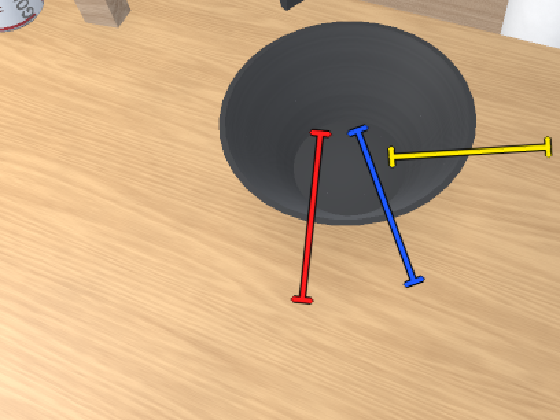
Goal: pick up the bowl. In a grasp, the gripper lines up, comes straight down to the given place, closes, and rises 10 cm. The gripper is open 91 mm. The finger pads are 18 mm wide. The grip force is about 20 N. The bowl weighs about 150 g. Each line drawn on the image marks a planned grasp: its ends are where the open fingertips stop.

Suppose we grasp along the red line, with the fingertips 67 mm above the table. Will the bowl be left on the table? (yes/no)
yes
